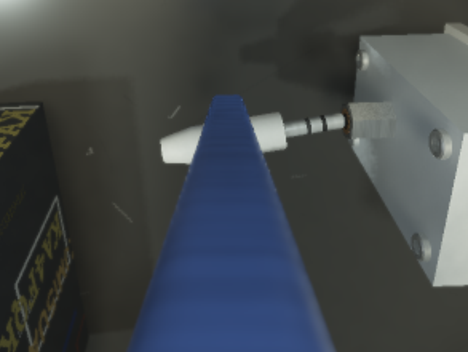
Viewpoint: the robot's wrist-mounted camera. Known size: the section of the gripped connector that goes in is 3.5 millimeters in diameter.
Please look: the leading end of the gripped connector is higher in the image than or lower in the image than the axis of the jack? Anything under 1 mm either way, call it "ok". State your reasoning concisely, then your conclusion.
Tip at (343, 119), jack at (345, 121)
Gap along the axis ≈ 5.1 mm
Pushed straight in, it lands at (366, 119)
Its miss has a component of 1.3 px up in the image
Scale that way ≈ 4.2 px/mm
Offset = 1.3 / 4.2 = 0.3 mm
=> ok
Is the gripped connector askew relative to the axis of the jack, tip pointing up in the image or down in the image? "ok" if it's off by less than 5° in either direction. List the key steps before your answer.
Tip at (343, 119)
30 mm back along its center line: (211, 142)
If it were straight, that would be at (209, 124)
The difference has a component of 18.0 px down in the image
At about 4.54 px/mm, that's 18.0 / 4.54 = 4.0 mm
Its back end leans asin(4.0 / 30) = 8° that way, so its tip points up in the image
=> up
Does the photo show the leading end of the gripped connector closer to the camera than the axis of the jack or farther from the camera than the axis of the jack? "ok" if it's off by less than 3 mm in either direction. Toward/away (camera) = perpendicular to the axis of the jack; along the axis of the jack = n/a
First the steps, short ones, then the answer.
Tip at (343, 119), jack at (345, 121)
Gap along the axis ≈ 5.1 mm
Pushed straight in, it lands at (366, 119)
Its miss has a component of 20.6 px closer to the camera
Scale that way ≈ 1.35 px/mm
Offset = 20.6 / 1.35 = 15.3 mm
=> closer
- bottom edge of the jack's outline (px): (346, 129)
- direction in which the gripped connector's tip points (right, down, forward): [0.99, -0.16, 0.02]
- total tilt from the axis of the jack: 8°
